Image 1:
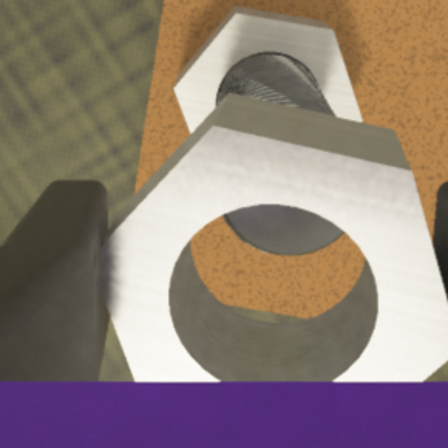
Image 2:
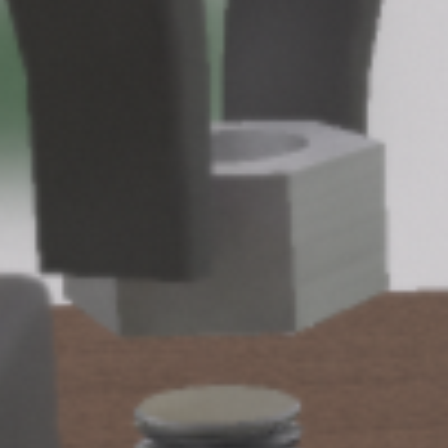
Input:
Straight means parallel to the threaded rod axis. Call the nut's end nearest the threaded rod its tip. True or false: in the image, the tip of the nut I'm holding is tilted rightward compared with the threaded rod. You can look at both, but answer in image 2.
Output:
True

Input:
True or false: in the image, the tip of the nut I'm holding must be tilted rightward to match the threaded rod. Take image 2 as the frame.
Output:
False

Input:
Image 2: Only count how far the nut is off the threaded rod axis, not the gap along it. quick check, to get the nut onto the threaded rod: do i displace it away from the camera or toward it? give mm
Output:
away from the camera, 4 mm

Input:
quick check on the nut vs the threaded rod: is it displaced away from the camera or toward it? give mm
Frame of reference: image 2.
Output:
toward the camera, 4 mm

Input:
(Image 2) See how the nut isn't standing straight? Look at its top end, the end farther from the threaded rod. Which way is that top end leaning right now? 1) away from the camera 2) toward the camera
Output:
2

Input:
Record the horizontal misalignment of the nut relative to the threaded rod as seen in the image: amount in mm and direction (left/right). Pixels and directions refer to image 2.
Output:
2 mm right

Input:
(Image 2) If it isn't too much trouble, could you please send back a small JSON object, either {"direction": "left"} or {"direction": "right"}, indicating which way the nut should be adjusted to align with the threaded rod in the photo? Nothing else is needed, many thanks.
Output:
{"direction": "left"}

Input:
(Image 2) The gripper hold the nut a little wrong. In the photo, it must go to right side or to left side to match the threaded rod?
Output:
Left side
